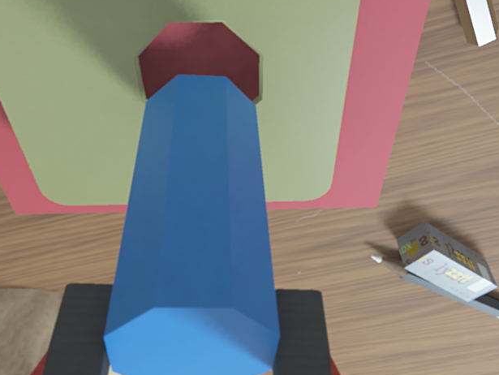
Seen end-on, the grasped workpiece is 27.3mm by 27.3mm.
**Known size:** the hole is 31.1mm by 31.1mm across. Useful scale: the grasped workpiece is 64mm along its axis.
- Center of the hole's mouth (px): (200, 79)
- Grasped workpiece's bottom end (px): (201, 122)
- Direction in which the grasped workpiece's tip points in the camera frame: [-0.05, -0.69, 0.72]
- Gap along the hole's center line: 11 mm
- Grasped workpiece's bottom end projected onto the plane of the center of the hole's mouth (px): (203, 97)
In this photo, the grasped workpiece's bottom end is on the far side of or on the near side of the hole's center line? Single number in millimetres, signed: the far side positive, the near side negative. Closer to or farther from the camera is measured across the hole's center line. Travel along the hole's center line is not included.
+6
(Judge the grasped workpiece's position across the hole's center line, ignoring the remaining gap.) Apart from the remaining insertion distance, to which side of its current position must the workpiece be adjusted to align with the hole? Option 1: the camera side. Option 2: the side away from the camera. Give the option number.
1
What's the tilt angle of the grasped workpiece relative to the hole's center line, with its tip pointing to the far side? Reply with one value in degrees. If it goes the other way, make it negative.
+2
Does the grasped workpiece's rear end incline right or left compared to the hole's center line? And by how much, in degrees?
1° right
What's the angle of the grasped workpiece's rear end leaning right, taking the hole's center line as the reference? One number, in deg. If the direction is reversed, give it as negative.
+1
